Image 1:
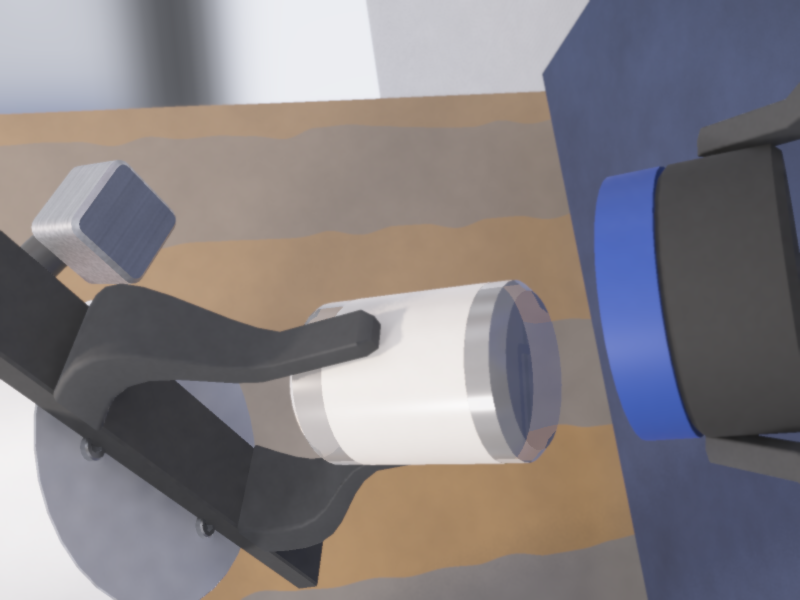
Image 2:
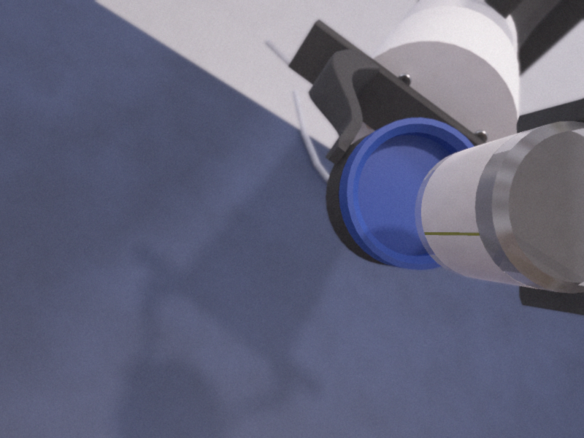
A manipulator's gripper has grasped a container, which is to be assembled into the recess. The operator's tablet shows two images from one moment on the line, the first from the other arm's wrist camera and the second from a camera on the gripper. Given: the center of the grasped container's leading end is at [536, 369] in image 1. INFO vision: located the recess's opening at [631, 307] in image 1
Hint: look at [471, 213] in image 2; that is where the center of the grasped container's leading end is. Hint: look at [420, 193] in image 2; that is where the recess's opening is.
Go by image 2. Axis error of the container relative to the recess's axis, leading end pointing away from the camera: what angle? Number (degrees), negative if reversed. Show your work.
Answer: Leading end at [471, 213]
30 mm back along its center line: [543, 208]
If it were straight, that would be at [548, 209]
The difference has a component of 4.8 px nearer to the camera
At about 4.69 px/mm, that's 4.8 / 4.69 = 1.0 mm
Its tail end leans asin(1.0 / 30) = 2° that way, so its leading end points further from the camera
So: 2

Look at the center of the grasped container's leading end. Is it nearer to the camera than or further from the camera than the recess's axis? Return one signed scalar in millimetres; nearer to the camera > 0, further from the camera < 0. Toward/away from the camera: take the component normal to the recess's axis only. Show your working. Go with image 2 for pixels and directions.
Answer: Image 2: leading end at [471, 213], recess at [420, 193]
Image 1: leading end at [536, 369], recess at [631, 307]
Let g be the gap along the axis, d the offset away from image 2's camera, and s the offset downward in image 2
s ≈ 6.5 mm
In image 2 it looks 11.3 mm out along the axis: 0.4 g + 0.92 d - 0.05 s = 11.3
In image 1 it looks 16.6 mm out along the axis: 0.98 g + 0.14 d - 0.14 s = 16.6
Solving: g = 17.1 mm, d = 5.2 mm
So: -5.2
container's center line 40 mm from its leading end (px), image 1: [335, 383]
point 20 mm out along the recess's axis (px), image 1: [511, 322]
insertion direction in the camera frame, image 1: [0.88, -0.13, -0.46]
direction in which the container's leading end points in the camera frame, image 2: [-0.16, 0.02, 0.99]
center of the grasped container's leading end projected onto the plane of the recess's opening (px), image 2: [440, 215]
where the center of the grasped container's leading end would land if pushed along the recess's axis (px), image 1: [640, 358]
